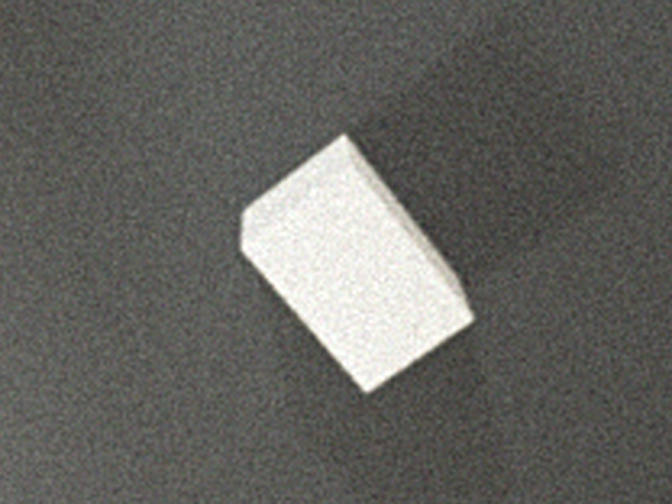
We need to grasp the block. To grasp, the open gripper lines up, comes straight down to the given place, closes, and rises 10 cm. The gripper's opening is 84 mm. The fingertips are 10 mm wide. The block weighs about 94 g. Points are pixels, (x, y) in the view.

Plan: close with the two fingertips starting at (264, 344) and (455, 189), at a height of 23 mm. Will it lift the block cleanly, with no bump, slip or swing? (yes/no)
yes
